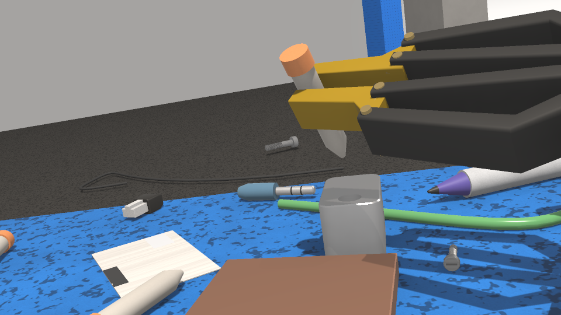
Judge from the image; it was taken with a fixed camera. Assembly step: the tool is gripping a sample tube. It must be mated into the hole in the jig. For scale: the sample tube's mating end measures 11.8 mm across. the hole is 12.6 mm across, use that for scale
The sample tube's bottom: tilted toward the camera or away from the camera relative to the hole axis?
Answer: away

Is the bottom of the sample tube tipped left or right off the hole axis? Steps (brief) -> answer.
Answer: Bottom at (342, 156)
50 mm back along its center line: (306, 79)
If it were straight, that would be at (331, 60)
The difference has a component of 26.1 px left
At about 2.05 px/mm, that's 26.1 / 2.05 = 12.7 mm
Its tail end leans asin(12.7 / 50) = 15° that way, so its bottom points right
Answer: right

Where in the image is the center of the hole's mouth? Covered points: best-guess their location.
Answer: (349, 197)

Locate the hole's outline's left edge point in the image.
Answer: (337, 199)

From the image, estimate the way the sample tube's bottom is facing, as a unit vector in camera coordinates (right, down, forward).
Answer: [0.40, 0.73, 0.56]

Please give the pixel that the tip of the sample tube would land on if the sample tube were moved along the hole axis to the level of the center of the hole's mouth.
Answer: (348, 198)
